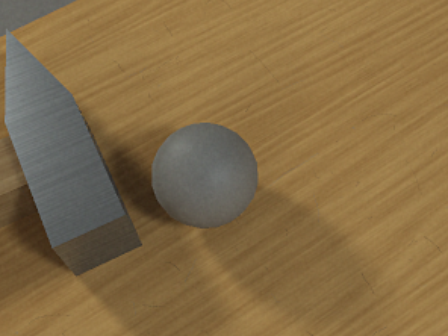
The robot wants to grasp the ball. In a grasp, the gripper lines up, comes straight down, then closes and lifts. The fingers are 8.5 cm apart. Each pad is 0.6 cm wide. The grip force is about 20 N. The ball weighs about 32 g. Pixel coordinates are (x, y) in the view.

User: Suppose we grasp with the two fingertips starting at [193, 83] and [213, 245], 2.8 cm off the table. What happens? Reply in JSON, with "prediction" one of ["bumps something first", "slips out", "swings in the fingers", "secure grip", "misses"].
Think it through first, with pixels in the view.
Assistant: Way in: clear.
The fingers overlap it by 1.9 cm from their tips.
Width at the pads: 4.5 cm
Once gripped, the pads press on it about 10° from head-on.
Weight: about 32 g
Center of mass: [205, 175], 0.0 cm horizontally from the middle of where it's gripped
The pads can hold that.
Answer: {"prediction": "secure grip"}
